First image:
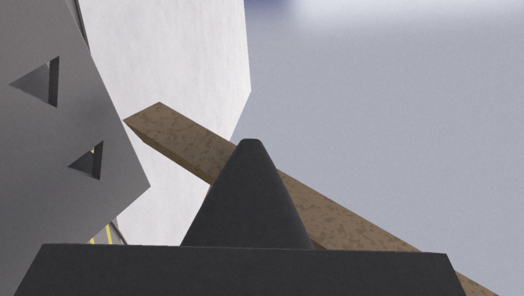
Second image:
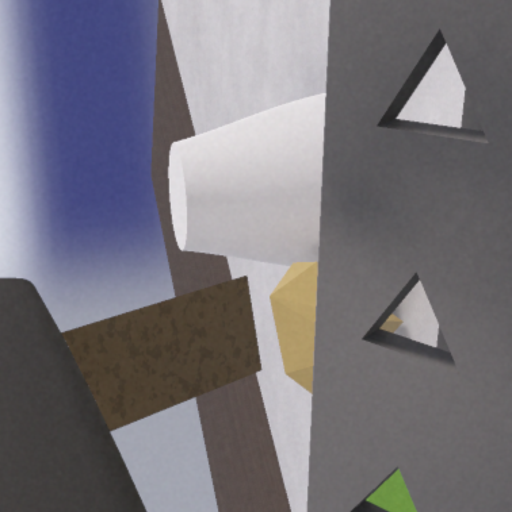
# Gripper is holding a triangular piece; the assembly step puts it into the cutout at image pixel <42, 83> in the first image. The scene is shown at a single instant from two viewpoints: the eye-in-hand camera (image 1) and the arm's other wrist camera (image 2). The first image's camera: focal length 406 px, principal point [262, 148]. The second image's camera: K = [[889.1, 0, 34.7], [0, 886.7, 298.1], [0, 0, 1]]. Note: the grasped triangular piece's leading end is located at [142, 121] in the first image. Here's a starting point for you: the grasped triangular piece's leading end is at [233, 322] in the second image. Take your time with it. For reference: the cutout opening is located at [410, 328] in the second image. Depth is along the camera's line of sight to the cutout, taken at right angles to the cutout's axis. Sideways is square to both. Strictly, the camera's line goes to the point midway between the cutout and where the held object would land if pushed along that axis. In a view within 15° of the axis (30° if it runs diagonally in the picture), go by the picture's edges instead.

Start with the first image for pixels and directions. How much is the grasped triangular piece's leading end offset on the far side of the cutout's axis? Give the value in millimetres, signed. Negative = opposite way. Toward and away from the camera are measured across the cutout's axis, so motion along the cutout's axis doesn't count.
11.3
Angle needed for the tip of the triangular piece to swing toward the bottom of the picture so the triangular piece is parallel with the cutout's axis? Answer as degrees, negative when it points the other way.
2
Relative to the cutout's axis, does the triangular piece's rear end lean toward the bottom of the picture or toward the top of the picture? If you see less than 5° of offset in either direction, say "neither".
neither
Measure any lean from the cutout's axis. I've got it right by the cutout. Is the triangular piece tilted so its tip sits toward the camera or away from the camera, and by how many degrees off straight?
Tip toward the camera, 6°
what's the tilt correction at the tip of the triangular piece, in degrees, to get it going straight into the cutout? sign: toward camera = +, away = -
-6°
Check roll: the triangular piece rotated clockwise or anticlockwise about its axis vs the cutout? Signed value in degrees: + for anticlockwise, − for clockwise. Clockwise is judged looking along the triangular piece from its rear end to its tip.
-13
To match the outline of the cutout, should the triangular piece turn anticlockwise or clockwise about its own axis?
Anticlockwise
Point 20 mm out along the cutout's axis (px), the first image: [86, 109]
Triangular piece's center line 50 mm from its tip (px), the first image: [306, 222]
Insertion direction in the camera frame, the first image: [-0.79, -0.39, 0.48]
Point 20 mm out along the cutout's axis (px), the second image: [321, 383]
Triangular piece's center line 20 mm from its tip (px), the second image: [113, 364]
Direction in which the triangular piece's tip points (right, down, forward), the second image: [0.80, -0.22, 0.56]
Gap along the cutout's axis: 26.3 mm
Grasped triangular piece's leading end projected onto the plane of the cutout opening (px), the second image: [357, 259]
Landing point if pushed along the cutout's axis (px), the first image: [82, 89]
